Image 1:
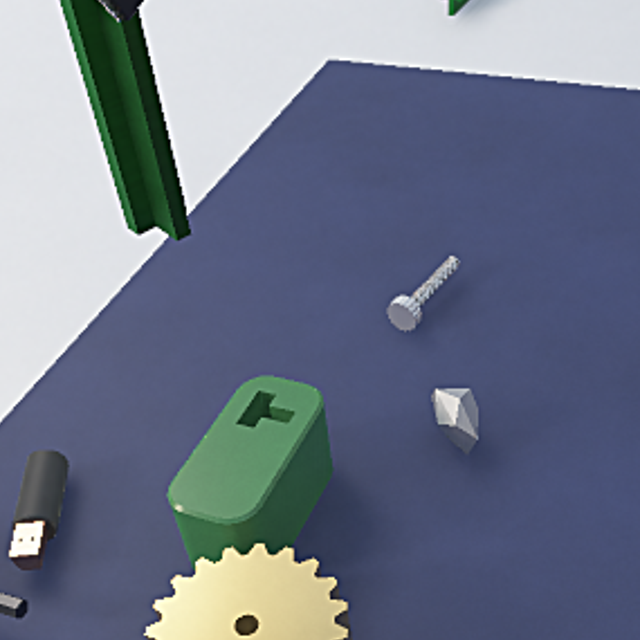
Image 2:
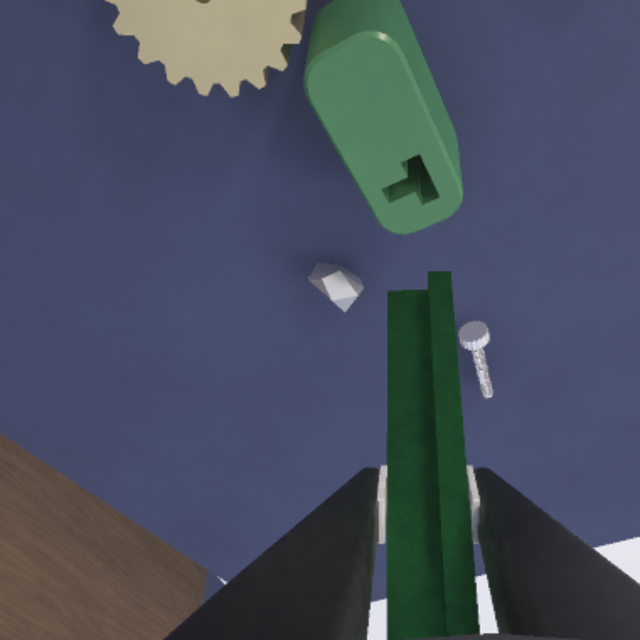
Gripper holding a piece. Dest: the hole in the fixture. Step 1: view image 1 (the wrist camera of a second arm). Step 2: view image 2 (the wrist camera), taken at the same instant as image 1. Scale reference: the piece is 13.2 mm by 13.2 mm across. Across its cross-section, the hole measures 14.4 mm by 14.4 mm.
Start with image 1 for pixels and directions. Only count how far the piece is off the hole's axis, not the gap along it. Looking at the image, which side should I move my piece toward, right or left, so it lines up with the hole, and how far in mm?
Right, 14 mm
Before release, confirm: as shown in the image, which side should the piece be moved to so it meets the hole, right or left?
Right
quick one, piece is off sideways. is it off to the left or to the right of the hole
to the left
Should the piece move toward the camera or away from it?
away
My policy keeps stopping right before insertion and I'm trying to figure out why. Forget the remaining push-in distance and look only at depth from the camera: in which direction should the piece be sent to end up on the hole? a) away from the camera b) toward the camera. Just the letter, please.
a
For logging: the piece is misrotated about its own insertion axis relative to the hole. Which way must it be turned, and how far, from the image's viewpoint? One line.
counterclockwise 26 degrees
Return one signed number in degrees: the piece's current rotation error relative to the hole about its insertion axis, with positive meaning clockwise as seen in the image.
26
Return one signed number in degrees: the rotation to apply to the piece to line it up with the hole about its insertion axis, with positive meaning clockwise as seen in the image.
-26
